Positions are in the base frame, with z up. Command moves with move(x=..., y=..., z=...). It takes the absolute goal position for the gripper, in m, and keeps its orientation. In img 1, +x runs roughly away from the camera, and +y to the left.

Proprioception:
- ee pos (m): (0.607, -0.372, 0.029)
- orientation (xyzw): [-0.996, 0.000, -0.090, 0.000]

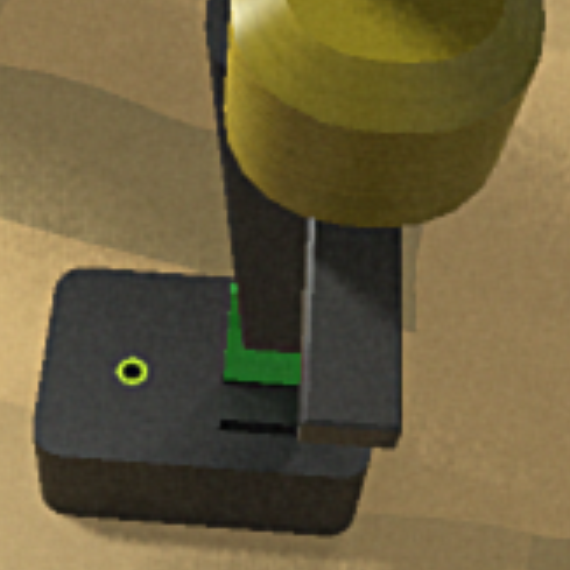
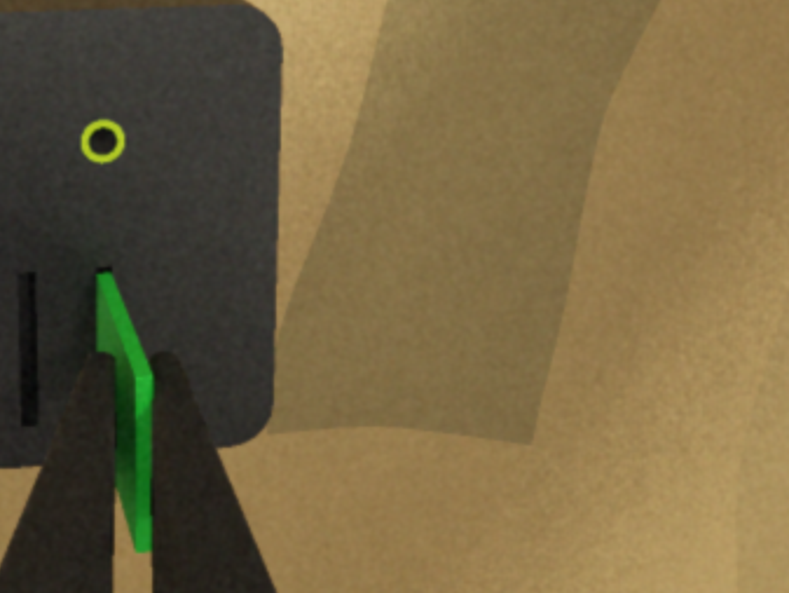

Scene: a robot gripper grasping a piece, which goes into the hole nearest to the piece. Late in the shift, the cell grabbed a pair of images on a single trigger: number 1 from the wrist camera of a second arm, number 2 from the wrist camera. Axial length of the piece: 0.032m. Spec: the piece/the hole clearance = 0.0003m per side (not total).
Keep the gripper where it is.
move(x=0.607, y=-0.372, z=0.029)
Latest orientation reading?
[-0.996, 0.000, -0.090, 0.000]
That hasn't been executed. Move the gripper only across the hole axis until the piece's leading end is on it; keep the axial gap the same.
move(x=0.607, y=-0.372, z=0.029)
